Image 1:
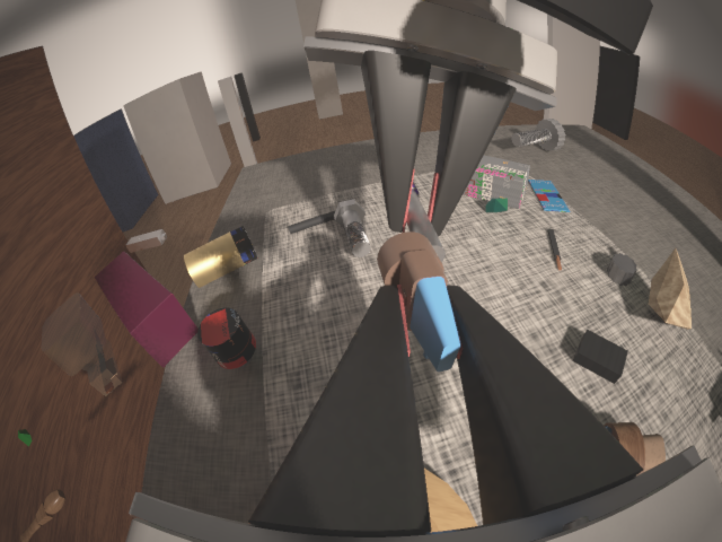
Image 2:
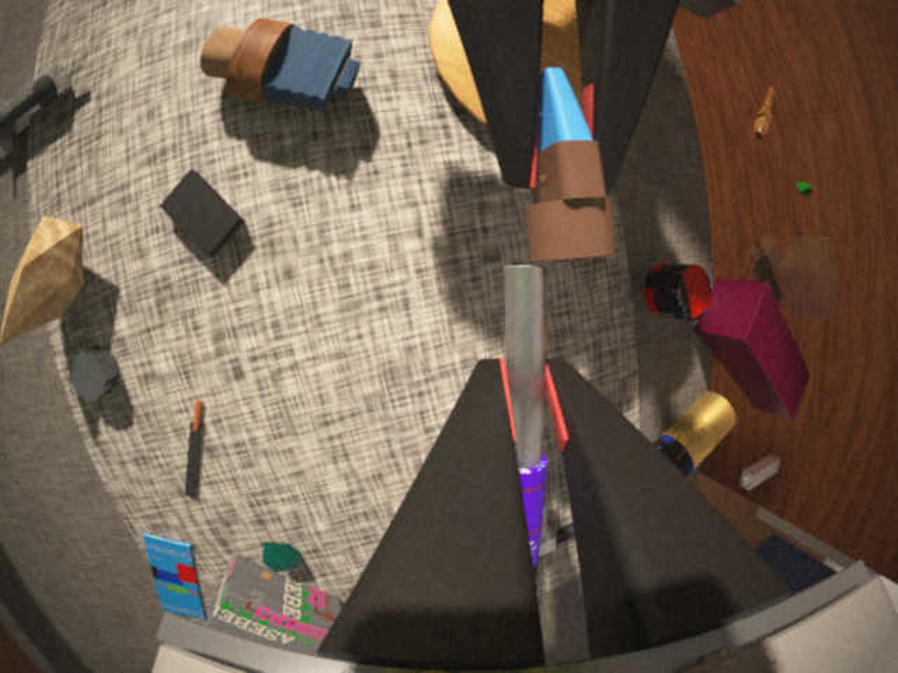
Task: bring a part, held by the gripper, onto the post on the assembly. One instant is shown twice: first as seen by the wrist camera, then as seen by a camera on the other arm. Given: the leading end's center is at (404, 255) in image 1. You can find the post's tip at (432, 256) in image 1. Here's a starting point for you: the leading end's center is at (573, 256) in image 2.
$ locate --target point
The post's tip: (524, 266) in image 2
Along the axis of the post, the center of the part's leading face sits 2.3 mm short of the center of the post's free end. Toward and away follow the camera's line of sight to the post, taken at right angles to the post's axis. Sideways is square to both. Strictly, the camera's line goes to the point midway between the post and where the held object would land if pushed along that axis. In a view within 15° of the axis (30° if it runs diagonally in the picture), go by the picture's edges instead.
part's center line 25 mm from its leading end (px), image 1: (423, 298)
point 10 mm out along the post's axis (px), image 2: (523, 228)
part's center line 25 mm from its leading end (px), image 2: (561, 164)
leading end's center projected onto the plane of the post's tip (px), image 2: (573, 265)
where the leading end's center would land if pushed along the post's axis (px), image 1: (403, 252)
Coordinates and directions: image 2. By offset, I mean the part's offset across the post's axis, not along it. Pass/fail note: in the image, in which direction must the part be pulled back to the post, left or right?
Left
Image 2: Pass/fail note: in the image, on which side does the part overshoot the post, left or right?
Right
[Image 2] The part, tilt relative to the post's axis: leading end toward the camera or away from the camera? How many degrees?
1° away
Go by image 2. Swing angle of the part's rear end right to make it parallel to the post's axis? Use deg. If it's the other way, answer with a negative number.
5
